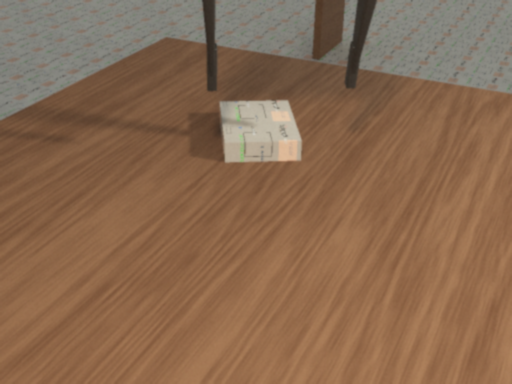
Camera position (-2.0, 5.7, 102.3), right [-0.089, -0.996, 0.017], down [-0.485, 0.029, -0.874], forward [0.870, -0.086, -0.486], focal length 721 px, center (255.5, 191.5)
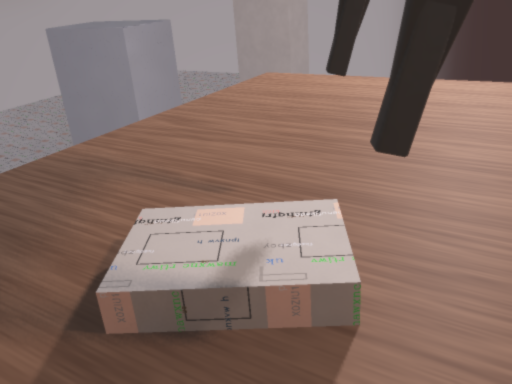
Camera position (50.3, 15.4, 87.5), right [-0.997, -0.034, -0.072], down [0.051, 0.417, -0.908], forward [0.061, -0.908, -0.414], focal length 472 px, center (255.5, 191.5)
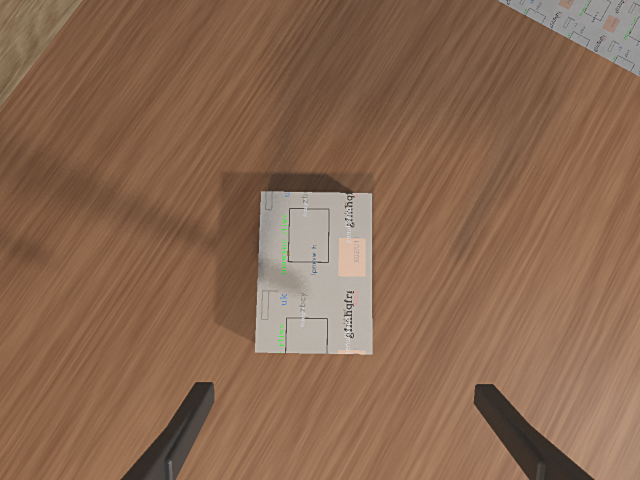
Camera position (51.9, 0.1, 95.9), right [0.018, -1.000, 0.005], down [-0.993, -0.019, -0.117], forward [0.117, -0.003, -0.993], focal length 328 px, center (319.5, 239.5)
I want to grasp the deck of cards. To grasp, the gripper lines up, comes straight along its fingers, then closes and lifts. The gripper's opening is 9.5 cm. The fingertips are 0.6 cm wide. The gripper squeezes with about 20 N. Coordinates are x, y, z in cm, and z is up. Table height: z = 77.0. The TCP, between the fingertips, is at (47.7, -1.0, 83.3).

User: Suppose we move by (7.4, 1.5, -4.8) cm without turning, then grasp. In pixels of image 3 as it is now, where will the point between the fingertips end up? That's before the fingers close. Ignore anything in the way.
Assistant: (311, 217)

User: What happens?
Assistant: It's held firmly, and lifts cleanly.
